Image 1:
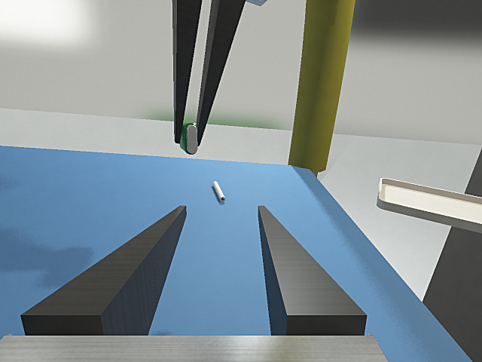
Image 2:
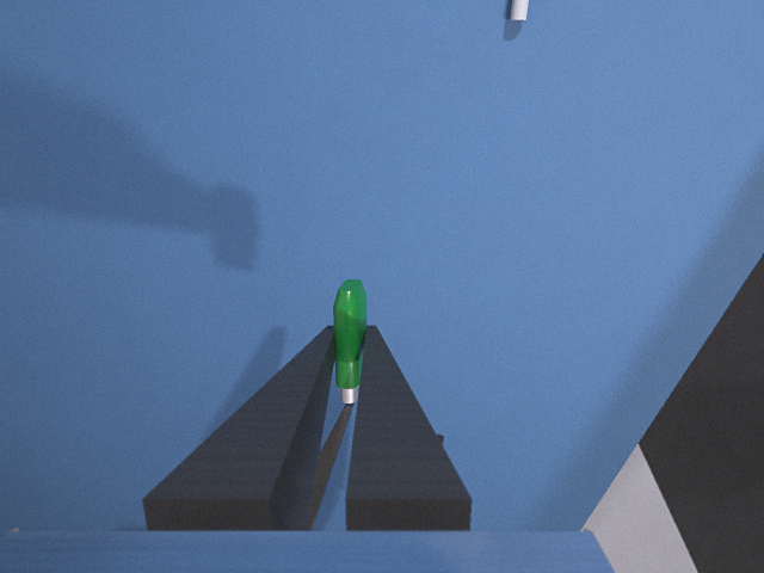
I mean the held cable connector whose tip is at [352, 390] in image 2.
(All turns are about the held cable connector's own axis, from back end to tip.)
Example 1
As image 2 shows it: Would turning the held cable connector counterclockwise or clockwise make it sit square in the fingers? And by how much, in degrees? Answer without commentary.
counterclockwise, 10 degrees
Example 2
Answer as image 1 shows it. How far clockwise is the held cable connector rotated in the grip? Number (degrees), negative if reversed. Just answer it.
-10
